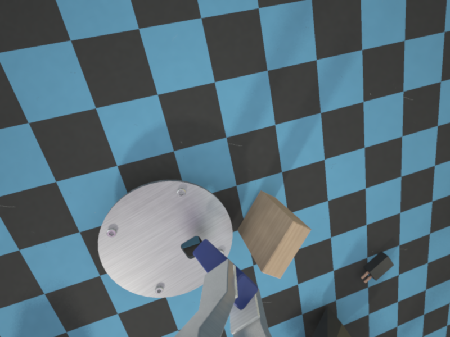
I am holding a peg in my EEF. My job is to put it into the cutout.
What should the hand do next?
Tilt the peg's rear end 11° to the left and 12° away from the viewer, pivoting on its tip. Roll it 12° clockwise, as seen from its rear end. Move the peg 7.3 mm to the left and 2.5 mm away from the viewer. Then slide it straight in.
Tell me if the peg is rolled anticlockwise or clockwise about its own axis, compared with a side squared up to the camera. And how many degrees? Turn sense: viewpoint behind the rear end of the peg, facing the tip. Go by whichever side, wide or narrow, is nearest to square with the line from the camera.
anticlockwise, 3°
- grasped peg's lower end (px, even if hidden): (204, 251)
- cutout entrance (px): (193, 247)
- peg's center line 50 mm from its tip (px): (233, 282)
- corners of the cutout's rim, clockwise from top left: (179, 245), (197, 234), (207, 249), (189, 260)
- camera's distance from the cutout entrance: 20.1 cm
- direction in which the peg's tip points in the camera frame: [-0.38, -0.03, 0.92]
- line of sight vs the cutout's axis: 34°
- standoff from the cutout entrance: 12.1 mm
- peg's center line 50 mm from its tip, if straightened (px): (220, 305)
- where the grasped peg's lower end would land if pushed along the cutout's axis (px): (202, 242)
